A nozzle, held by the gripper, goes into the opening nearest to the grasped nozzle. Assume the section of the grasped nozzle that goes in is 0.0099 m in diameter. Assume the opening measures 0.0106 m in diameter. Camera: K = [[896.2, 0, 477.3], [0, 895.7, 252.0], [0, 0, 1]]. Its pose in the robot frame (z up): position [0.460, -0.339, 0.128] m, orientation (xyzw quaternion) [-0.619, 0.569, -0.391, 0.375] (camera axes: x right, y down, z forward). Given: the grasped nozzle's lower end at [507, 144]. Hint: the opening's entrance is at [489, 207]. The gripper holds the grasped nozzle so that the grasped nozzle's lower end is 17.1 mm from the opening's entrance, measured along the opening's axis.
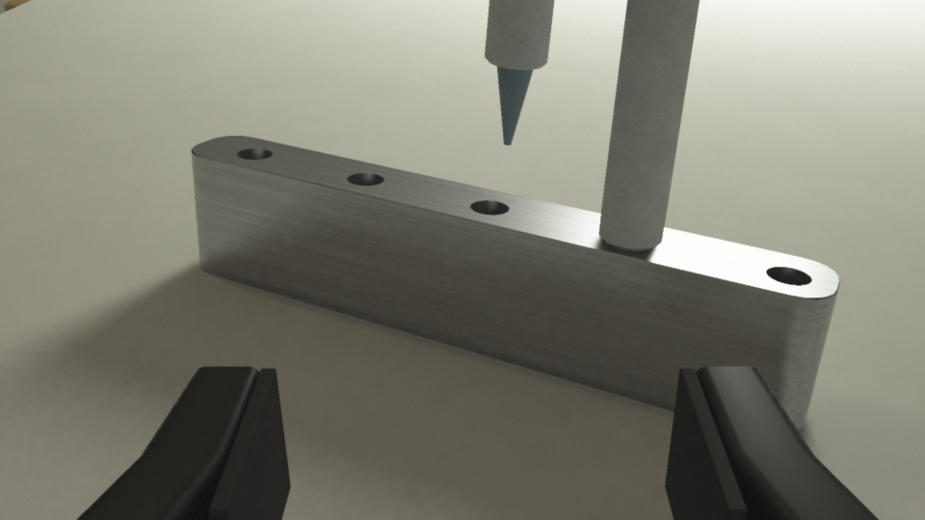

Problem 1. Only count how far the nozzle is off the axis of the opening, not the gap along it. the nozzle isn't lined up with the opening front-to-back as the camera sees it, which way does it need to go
forward, toward the camera

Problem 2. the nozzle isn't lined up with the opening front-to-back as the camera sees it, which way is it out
back, away from the camera

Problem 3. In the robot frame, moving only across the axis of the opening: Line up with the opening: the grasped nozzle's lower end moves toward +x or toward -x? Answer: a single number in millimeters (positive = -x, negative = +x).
3.3

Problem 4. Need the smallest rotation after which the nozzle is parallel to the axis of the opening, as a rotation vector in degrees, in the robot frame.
[-1, 1, 0]

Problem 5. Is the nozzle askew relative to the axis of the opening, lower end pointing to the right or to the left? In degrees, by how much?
Left, 1.4 deg

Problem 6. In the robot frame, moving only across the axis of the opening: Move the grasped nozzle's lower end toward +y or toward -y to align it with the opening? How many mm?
+y, 3.5 mm

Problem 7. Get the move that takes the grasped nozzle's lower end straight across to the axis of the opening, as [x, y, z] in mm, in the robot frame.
[-3.3, 3.5, 0.0]

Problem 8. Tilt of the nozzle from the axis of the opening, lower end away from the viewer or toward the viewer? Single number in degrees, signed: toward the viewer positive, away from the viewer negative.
-1.4

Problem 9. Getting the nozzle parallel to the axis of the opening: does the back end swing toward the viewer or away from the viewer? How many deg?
Away, 1.4 deg

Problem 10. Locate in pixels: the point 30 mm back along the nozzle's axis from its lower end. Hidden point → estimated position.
[518, 30]

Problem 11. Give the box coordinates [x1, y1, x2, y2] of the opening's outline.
[470, 200, 509, 215]

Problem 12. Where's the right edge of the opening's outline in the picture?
[509, 209]

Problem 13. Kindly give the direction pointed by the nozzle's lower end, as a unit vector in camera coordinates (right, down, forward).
[-0.08, 0.90, 0.44]

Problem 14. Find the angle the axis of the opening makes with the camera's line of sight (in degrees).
68.5 deg

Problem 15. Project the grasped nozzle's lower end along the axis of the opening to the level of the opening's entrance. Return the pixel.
[503, 204]

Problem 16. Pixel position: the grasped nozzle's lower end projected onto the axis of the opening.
[493, 147]
